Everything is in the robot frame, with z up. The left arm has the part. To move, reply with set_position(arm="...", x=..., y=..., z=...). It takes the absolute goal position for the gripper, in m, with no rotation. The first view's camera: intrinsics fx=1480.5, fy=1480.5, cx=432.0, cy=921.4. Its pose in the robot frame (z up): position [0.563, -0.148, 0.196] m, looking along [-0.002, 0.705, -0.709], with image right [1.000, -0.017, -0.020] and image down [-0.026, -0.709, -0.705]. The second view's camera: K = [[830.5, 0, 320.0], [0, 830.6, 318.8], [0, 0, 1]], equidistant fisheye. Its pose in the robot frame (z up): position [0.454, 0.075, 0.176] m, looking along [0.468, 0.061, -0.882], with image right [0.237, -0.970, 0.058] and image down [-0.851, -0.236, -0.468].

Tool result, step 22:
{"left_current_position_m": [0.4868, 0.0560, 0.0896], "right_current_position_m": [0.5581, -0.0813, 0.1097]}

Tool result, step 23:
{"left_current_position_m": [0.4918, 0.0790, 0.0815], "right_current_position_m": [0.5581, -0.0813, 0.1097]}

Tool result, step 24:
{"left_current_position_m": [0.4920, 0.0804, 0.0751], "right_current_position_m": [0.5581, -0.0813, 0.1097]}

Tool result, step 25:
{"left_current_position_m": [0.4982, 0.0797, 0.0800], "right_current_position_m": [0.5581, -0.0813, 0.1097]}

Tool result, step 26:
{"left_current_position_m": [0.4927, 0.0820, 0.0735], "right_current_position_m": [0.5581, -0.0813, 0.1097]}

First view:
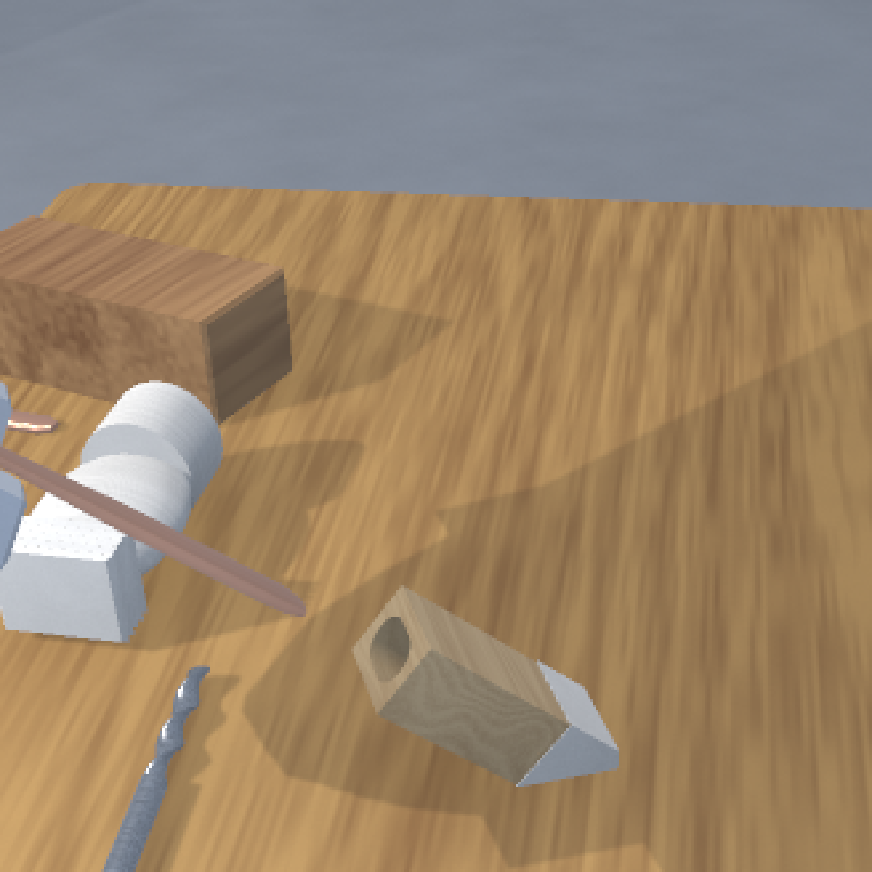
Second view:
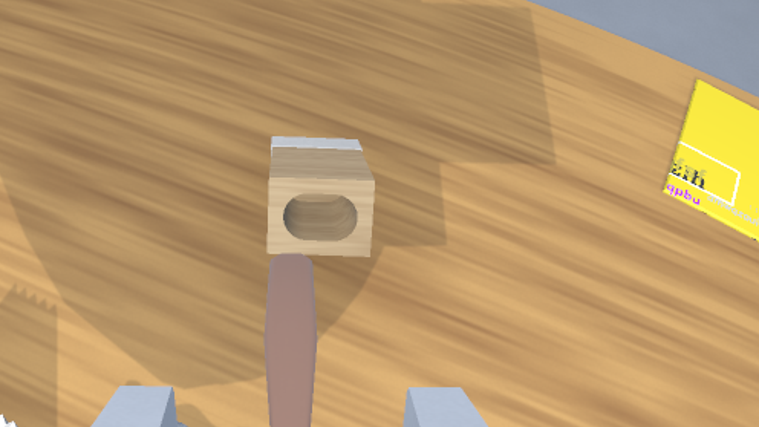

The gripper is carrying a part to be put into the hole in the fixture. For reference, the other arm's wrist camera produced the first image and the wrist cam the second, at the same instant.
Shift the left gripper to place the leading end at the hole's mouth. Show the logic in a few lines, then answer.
Now at [0.4927, 0.0820, 0.0735]
Move by [0.0163, -0.0024, -0.0080]
x: 0.4927 + 0.0163 = 0.5090
y: 0.0820 - 0.0024 = 0.0796
z: 0.0735 - 0.0080 = 0.0655
Answer: set_position(arm="left", x=0.5090, y=0.0796, z=0.0655)
